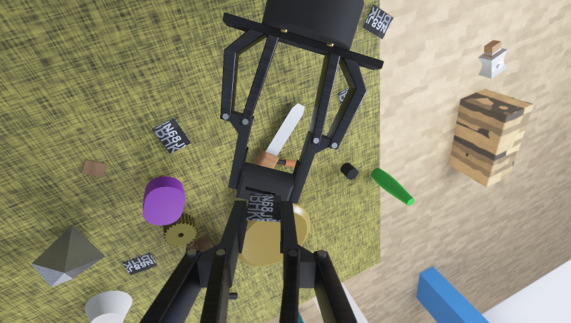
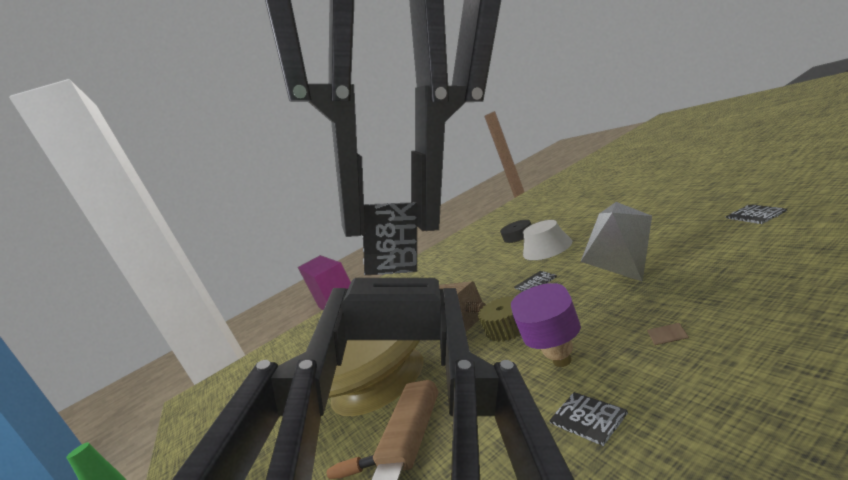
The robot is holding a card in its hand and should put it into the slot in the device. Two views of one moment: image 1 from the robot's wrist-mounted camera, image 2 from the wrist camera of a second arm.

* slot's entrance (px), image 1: (260, 191)
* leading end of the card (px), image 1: (265, 195)
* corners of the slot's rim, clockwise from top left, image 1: (245, 186), (275, 194), (274, 196), (245, 189)
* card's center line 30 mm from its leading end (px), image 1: (263, 218)
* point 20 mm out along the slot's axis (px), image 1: (258, 205)
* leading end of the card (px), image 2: (391, 273)
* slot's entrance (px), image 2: (400, 285)
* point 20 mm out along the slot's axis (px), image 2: (400, 243)
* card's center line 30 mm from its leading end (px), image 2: (389, 208)
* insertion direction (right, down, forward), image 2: [0.00, 0.96, 0.28]
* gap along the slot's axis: 0.7 cm
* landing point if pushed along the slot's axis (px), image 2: (391, 286)
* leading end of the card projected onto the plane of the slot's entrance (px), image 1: (266, 191)
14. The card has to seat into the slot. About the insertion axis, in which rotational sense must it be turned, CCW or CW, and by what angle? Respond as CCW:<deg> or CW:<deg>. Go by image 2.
CW:11
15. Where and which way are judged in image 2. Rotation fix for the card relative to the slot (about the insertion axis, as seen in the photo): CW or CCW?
CW
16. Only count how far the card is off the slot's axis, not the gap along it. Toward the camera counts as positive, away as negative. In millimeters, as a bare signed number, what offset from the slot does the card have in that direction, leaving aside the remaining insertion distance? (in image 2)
1
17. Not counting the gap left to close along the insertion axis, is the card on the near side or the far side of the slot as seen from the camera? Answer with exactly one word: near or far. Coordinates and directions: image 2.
near
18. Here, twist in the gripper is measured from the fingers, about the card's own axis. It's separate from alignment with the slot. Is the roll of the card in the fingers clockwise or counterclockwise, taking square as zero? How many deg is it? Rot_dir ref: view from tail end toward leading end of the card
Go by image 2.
clockwise, 4°
